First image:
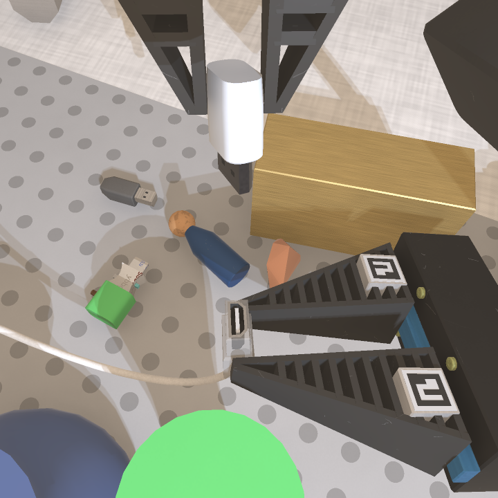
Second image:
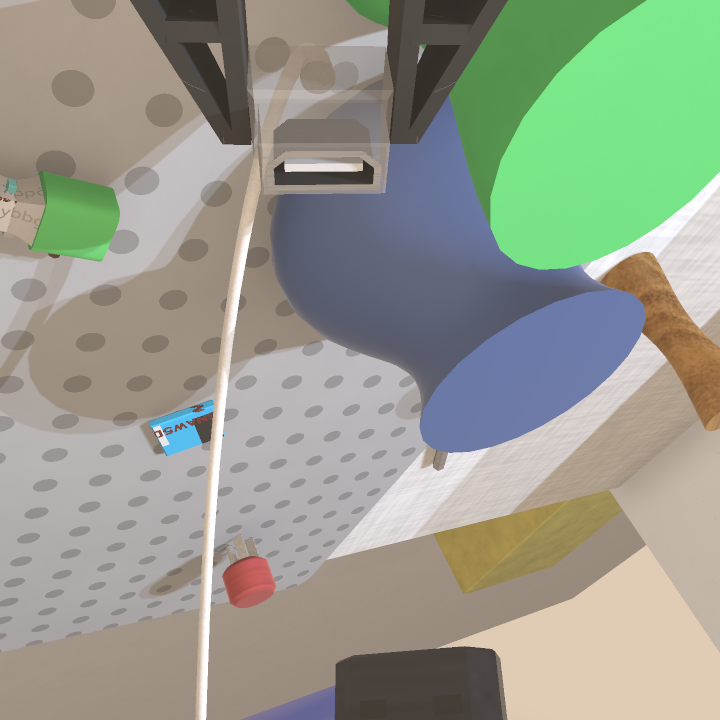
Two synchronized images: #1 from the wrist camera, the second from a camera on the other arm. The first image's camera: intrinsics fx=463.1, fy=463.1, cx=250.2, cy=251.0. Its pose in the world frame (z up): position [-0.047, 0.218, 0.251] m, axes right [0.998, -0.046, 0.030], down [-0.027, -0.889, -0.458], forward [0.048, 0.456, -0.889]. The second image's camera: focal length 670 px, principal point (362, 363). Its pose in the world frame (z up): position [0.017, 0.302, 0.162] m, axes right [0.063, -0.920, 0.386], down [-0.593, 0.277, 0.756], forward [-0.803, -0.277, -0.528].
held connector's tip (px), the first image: (236, 180)
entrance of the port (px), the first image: (237, 318)
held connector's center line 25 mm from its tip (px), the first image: (234, 84)
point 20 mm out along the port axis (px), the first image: (237, 282)
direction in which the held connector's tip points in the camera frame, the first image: [0.00, 0.76, 0.65]
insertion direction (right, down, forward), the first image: [-0.01, 0.71, 0.70]
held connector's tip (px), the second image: (414, 656)
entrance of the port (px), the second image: (324, 171)
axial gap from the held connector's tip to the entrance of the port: 65.4 mm
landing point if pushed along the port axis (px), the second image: (358, 171)
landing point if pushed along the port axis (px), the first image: (237, 329)
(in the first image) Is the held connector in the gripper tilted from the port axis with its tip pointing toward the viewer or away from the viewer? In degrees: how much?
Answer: toward, 4°
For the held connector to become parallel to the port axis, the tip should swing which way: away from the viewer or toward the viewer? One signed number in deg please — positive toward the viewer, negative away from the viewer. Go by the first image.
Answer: -4
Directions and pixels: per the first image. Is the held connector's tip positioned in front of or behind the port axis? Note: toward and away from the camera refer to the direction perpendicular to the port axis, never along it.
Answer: in front
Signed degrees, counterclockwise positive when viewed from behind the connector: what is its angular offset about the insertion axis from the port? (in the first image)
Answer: +21
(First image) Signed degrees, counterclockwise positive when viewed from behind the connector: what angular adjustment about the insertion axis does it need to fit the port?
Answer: -21
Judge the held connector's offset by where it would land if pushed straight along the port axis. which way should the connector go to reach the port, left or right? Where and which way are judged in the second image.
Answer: left
